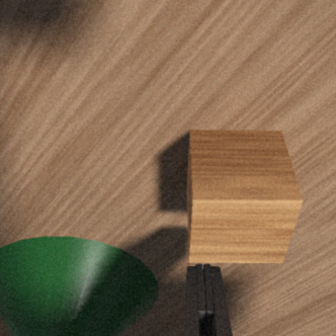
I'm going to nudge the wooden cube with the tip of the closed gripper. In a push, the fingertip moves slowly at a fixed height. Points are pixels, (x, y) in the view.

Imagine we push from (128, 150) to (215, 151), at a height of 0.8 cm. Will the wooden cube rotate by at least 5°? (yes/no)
yes
